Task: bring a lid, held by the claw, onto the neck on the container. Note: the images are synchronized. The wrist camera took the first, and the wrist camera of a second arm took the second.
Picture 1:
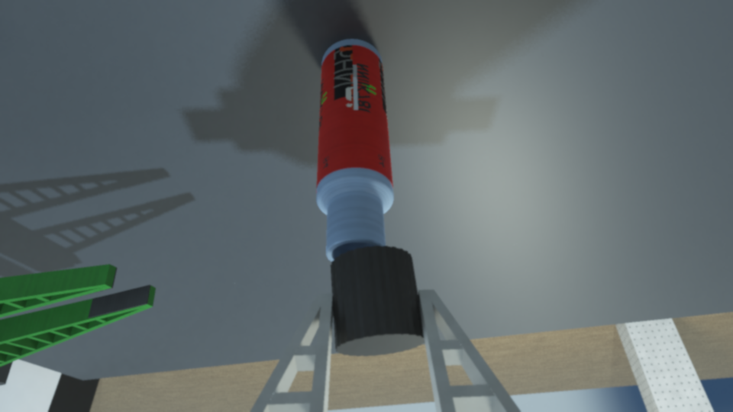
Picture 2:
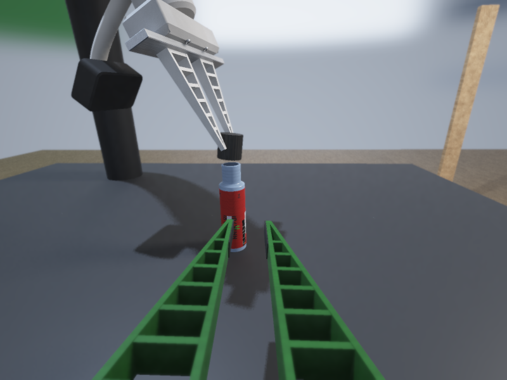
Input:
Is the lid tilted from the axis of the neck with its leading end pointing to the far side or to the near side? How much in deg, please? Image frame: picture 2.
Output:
1° to the near side
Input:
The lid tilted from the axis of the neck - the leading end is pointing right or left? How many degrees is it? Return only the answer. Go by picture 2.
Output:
6° left
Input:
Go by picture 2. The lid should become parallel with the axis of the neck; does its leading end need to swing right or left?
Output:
right
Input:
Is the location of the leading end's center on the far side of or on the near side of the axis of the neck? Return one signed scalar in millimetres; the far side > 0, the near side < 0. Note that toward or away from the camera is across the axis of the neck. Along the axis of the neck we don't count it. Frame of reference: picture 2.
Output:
5.3
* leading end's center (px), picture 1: (371, 263)
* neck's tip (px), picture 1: (356, 254)
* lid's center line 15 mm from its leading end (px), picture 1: (377, 314)
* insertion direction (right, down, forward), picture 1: [-0.03, -0.82, 0.58]
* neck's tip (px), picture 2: (230, 164)
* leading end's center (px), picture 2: (229, 158)
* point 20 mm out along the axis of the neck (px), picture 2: (230, 143)
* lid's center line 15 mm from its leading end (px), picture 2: (230, 142)
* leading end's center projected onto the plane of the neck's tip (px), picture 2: (229, 162)
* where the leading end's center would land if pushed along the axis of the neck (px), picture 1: (370, 249)
